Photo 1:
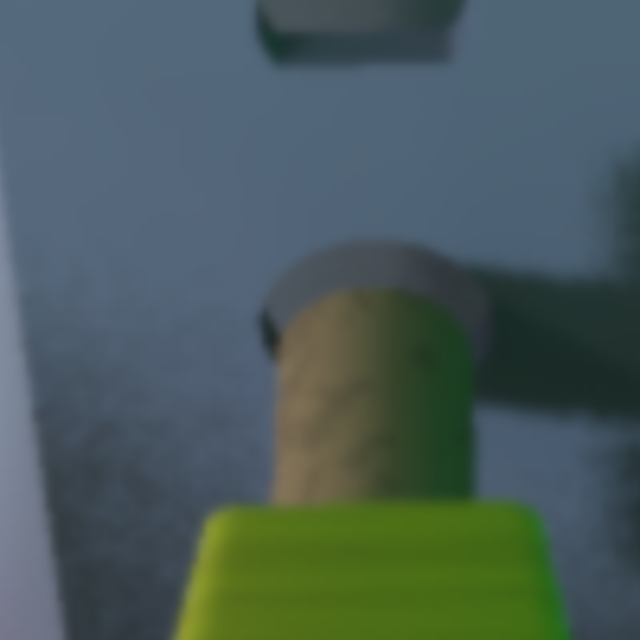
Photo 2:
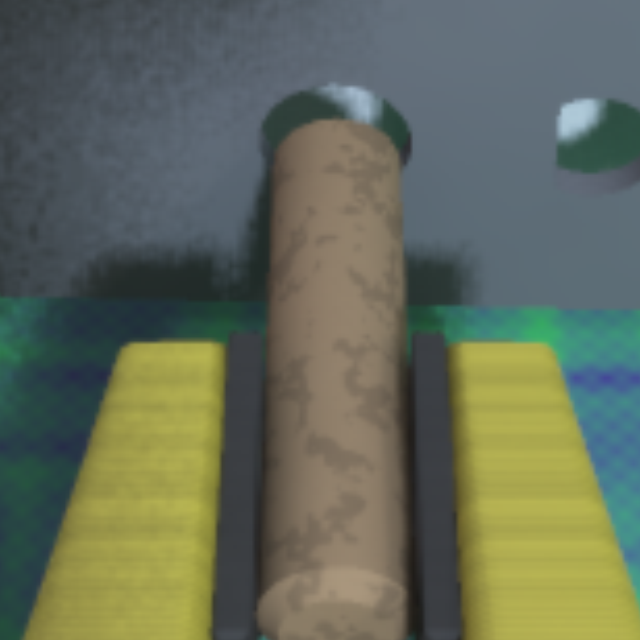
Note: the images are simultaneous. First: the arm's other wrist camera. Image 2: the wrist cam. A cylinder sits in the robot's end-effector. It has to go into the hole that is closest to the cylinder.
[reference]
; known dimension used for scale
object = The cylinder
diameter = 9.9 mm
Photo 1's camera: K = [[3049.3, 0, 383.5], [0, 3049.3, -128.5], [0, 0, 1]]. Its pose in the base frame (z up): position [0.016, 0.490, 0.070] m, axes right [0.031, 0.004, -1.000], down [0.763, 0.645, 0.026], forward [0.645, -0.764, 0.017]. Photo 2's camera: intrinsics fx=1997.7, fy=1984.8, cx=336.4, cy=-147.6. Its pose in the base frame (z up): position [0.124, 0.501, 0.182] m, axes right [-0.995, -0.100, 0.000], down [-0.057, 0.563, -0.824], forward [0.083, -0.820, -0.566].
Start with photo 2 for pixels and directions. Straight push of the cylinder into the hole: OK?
Yes. It's lined up and straight, so push it straight in.
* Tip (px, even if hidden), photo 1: (375, 341)
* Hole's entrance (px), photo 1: (376, 325)
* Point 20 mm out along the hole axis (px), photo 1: (376, 629)
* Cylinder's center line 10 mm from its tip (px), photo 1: (375, 483)
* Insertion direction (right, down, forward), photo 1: [0.00, -0.59, 0.81]
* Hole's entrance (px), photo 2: (335, 143)
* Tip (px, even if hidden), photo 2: (336, 154)
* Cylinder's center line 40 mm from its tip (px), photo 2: (336, 596)
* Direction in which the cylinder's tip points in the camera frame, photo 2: [0.00, -0.57, 0.82]
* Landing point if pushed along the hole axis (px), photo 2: (337, 142)
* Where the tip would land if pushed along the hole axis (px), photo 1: (375, 322)
